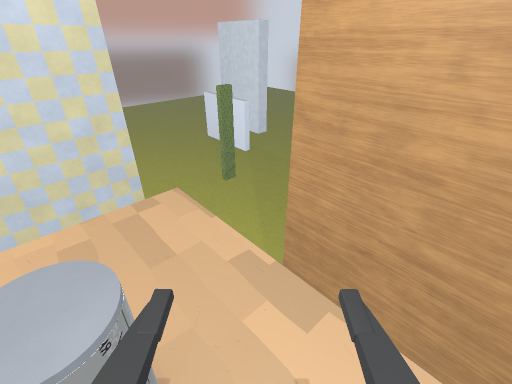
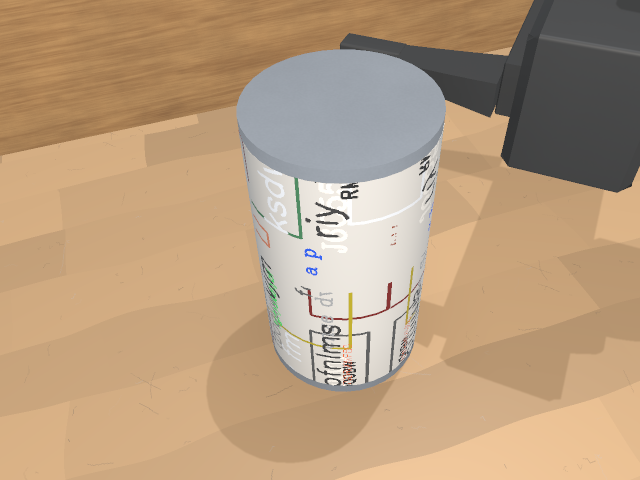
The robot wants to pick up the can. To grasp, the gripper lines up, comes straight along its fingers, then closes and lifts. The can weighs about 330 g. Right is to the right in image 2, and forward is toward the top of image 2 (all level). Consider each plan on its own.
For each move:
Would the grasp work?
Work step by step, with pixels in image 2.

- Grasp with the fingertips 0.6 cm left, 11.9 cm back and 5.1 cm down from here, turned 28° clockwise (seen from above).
Open fingertips: [292, 343] and [473, 227]
Their height above the table: 6.2 cm
Way in: clear.
The fingers overlap it by 0.4 cm from their tips.
They only catch its edge, so the first finger pushes it aside.
Answer: No

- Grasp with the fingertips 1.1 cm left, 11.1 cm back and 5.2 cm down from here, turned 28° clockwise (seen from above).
Open fingertips: [277, 326] and [455, 215]
Their height above the table: 6.1 cm
Way in: clear.
The fingers overlap it by 1.3 cm from their tips.
They meet a corner or a slope.
That's too steep for friction to hold.
Answer: No

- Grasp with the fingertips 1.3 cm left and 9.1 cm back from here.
Open fingertips: [312, 201] and [409, 56]
Their height above the table: 11.3 cm
Way in: clear.
The fingers overlap it by 2.7 cm from their tips.
Width at the pads: 6.4 cm
Once gripped, the pads press on it about 15° from head-on.
Weight: about 330 g
Center of mass: [342, 236]
The pads can hold that.
Answer: Yes
